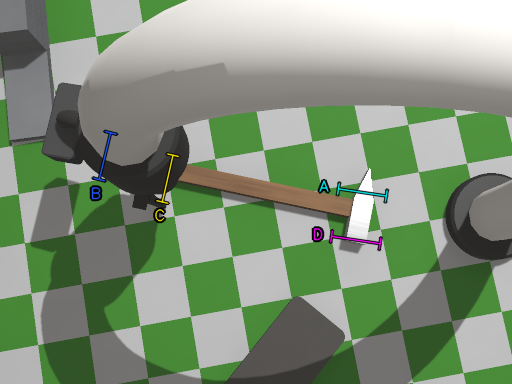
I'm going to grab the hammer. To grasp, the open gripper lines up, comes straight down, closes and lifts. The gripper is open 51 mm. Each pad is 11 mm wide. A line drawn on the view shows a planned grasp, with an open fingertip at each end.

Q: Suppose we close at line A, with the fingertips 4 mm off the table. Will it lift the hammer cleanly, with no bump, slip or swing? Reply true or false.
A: true
